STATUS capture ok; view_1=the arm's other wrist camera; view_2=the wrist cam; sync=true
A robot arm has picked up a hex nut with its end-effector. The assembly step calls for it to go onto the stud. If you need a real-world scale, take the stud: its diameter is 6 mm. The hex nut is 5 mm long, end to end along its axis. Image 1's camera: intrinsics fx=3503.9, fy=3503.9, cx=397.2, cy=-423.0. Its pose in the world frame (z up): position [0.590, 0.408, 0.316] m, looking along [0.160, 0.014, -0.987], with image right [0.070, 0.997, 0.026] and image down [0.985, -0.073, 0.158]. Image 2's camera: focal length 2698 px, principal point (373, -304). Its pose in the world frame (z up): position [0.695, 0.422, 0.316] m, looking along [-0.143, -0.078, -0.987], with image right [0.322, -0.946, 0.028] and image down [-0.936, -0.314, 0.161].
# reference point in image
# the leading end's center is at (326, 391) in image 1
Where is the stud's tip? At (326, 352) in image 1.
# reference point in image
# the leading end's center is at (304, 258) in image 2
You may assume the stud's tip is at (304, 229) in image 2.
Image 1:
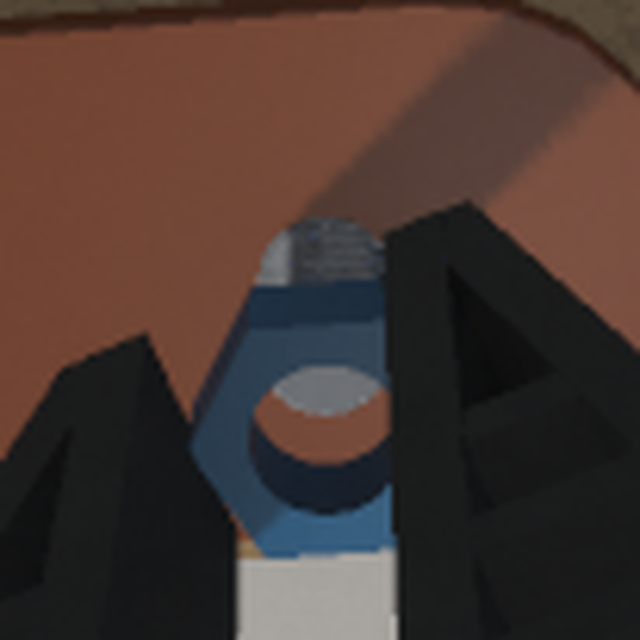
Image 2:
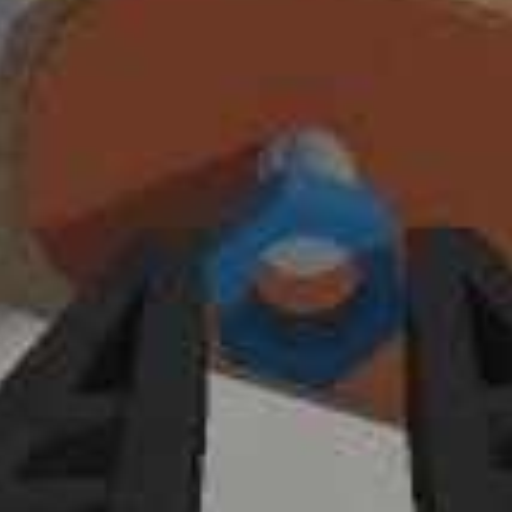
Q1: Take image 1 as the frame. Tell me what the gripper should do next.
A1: It's lined up and straight, so guide it straight on.
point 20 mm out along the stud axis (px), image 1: (329, 557)
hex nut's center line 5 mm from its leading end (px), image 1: (327, 439)
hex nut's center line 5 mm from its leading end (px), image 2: (305, 293)
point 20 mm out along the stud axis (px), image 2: (306, 378)
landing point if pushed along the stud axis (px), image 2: (304, 229)
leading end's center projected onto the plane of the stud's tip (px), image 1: (326, 351)

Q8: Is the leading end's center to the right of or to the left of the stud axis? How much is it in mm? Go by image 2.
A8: 0.0 mm
